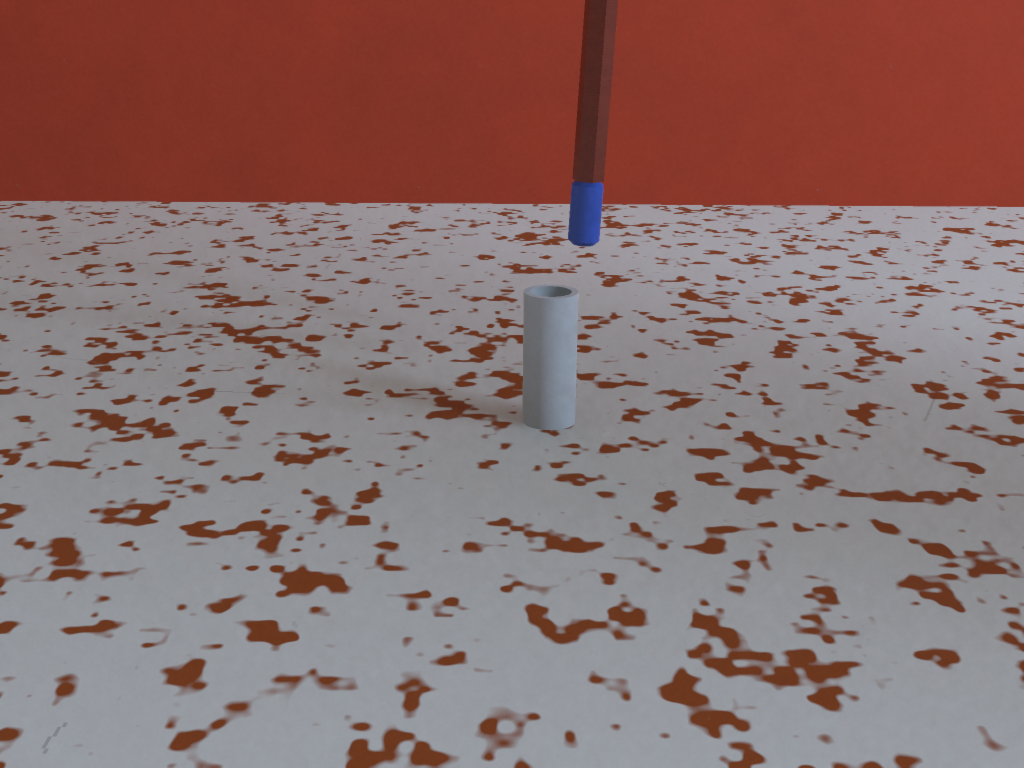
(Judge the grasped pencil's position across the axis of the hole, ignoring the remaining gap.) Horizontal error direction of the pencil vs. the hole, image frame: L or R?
R

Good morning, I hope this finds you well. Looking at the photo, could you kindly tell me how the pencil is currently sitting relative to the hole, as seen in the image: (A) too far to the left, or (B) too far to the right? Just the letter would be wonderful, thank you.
B

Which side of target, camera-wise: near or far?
Far.

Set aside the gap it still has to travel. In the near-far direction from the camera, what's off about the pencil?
It's too far from the camera.

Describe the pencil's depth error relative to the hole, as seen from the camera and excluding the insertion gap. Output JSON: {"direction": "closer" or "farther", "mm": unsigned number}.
{"direction": "farther", "mm": 35.8}

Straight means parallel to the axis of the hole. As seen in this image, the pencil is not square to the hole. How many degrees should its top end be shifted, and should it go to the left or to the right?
3 degrees, to the left

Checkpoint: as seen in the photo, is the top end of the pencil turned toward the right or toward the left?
right
